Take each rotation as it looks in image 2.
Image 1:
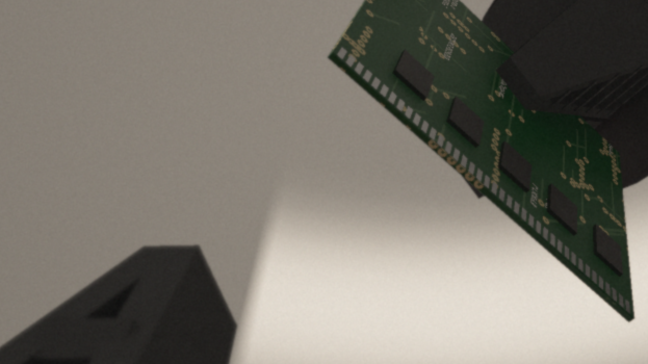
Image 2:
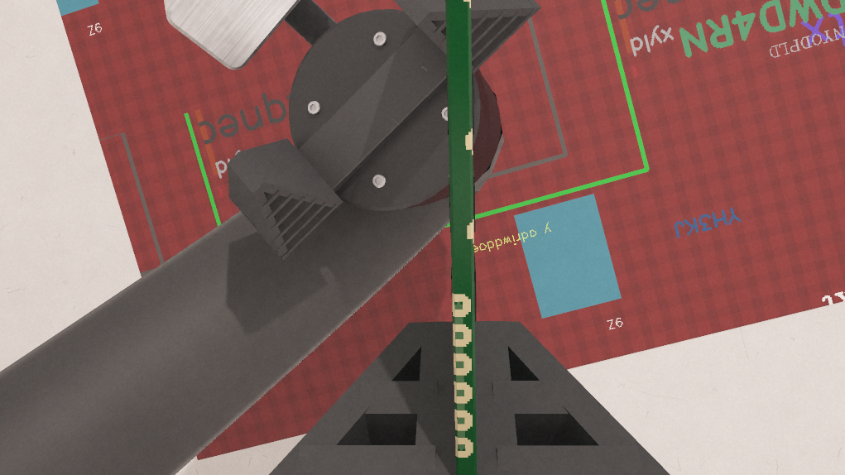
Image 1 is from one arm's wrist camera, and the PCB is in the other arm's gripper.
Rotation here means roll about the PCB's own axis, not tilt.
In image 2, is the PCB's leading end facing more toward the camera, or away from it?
away
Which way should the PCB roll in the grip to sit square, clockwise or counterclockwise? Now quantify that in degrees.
0 deg
